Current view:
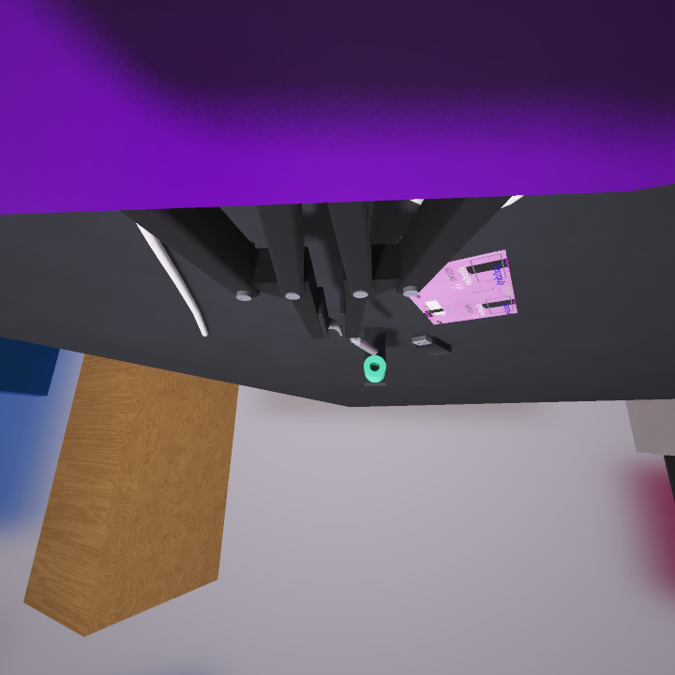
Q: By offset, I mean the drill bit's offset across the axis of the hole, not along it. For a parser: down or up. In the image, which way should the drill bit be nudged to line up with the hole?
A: down
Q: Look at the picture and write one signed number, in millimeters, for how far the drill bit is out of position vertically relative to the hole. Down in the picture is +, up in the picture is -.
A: -2 mm
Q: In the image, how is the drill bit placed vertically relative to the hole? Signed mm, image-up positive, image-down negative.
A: +2 mm
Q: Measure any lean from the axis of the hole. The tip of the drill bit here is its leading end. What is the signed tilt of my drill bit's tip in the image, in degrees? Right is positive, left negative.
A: 20.9°
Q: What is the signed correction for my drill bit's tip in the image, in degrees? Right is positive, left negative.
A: -20.9°
